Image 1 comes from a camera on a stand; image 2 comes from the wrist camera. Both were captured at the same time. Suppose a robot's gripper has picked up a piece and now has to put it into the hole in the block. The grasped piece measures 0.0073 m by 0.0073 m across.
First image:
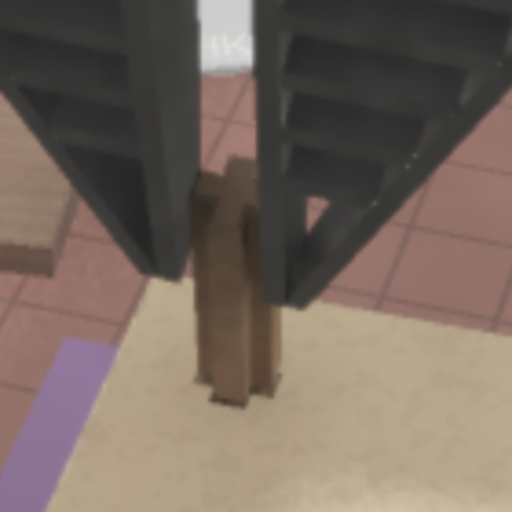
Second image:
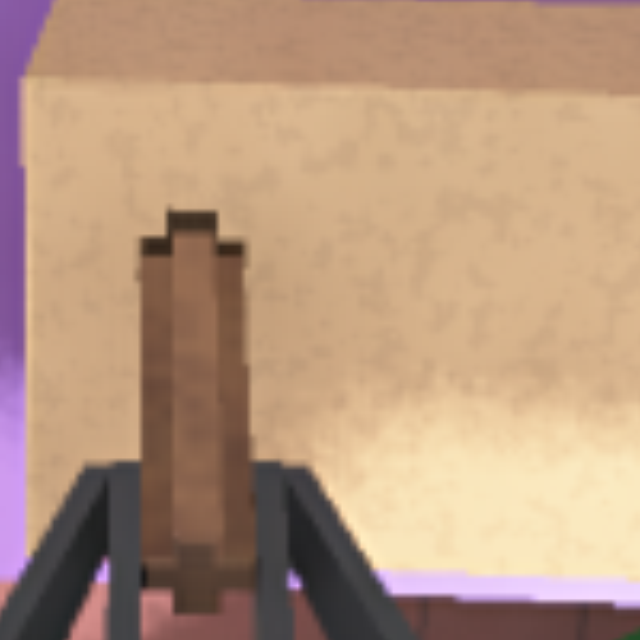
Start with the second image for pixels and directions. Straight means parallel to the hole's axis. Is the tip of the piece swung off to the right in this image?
No.
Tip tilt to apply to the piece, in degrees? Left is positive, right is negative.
-6°
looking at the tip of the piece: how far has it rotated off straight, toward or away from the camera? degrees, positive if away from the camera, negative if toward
-18°
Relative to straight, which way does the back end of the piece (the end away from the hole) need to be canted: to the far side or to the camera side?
Camera side
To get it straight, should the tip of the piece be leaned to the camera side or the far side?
Lean it 18° to the far side.
